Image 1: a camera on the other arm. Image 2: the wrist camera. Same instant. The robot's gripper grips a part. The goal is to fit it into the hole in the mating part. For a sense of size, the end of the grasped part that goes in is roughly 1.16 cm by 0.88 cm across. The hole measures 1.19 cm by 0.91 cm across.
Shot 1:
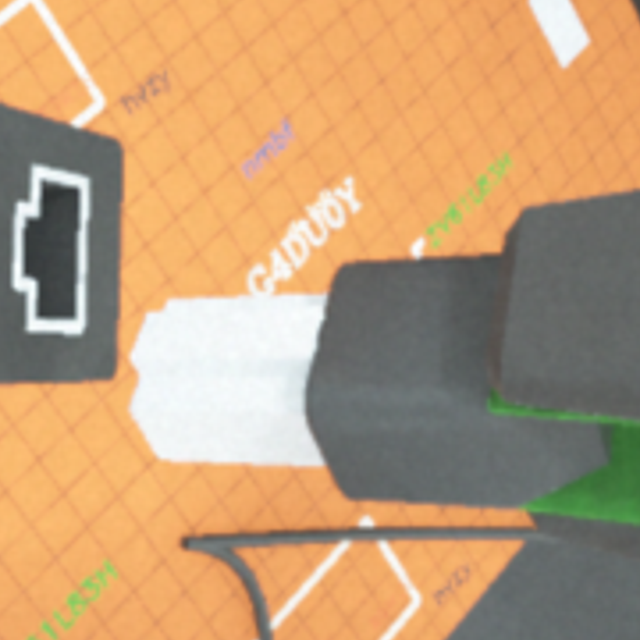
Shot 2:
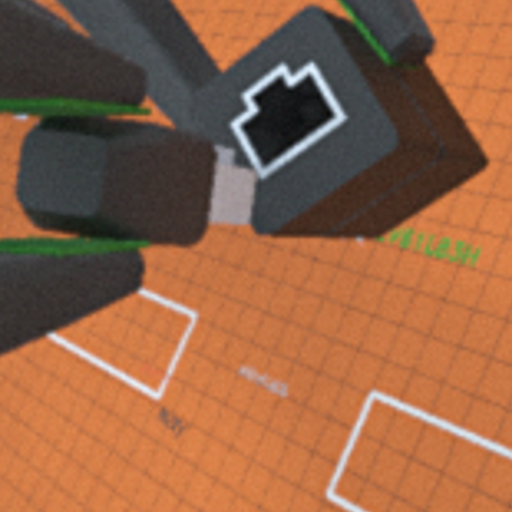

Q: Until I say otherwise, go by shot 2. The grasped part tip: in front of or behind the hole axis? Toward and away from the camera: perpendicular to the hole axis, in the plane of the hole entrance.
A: behind

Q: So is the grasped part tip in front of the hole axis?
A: no

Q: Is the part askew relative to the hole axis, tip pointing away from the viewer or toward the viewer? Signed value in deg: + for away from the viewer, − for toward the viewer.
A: 3

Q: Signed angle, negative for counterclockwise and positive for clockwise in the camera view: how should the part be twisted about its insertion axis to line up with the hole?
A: -40°

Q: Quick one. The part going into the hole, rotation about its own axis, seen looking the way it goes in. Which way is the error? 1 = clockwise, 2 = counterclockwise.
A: 1
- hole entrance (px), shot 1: (58, 251)
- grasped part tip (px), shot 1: (161, 378)
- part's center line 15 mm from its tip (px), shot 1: (340, 378)
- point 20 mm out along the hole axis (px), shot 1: (283, 249)
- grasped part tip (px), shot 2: (210, 192)
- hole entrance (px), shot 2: (286, 121)
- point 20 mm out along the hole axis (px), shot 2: (207, 102)
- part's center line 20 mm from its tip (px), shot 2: (127, 181)
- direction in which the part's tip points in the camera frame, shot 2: [0.47, 0.07, 0.88]
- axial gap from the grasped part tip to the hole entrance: 7.8 mm
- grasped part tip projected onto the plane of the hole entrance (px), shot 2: (241, 195)
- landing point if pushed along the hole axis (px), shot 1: (81, 373)

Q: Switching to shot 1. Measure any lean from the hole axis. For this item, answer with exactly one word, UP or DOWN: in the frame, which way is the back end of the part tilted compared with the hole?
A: UP
